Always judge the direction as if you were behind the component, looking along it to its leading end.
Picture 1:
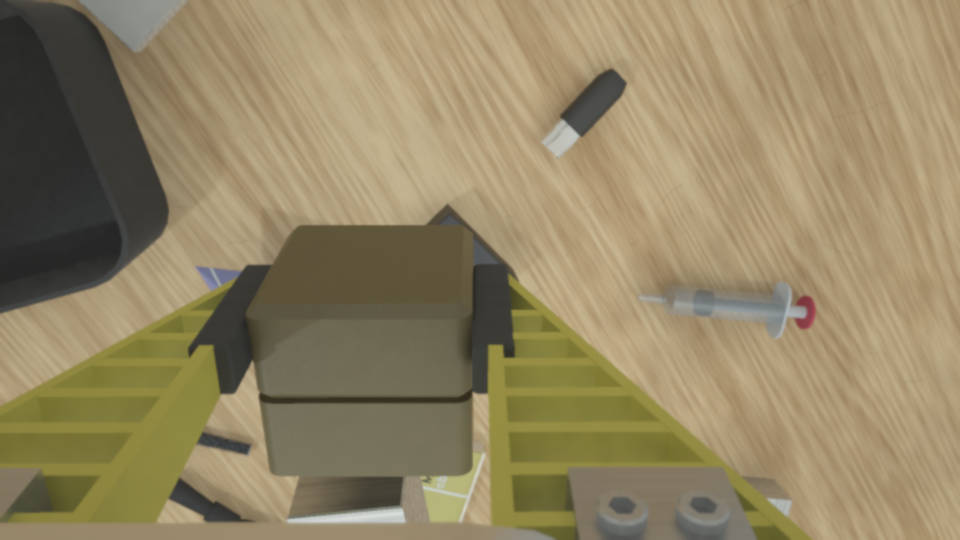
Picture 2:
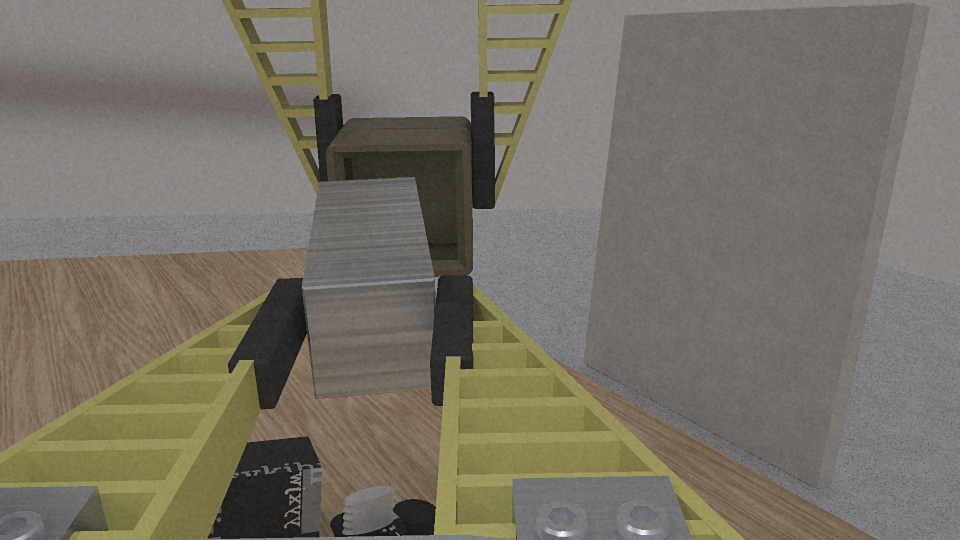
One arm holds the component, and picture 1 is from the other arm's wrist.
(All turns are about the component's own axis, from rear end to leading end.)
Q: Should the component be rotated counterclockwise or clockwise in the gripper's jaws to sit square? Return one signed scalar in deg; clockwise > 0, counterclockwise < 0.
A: 0
